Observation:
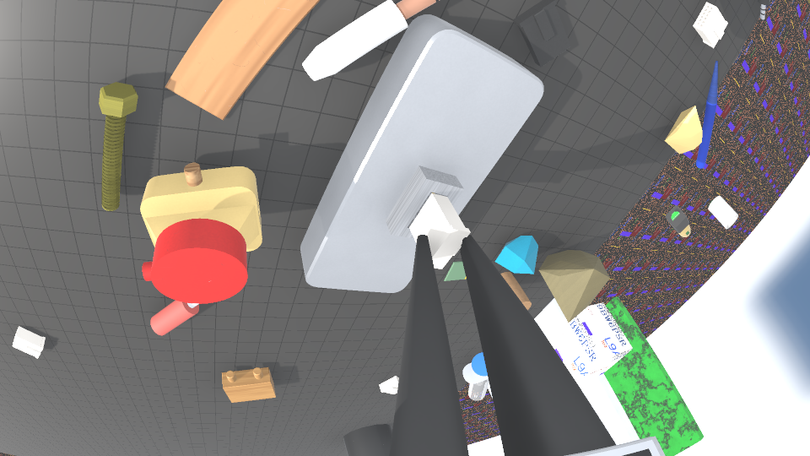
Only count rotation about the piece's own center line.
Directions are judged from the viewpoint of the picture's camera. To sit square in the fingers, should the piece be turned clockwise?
No
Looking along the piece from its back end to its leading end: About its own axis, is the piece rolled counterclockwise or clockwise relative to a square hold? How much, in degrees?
28.1° clockwise
